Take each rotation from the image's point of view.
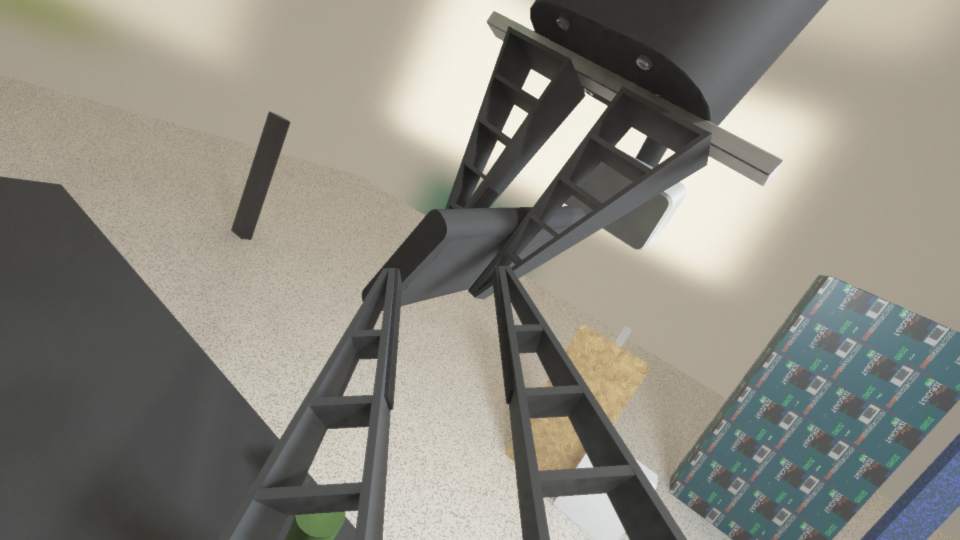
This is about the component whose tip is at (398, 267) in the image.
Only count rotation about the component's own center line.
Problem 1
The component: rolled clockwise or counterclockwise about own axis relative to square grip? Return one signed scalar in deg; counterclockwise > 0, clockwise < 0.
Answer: -19
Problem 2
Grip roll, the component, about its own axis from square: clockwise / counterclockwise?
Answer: clockwise
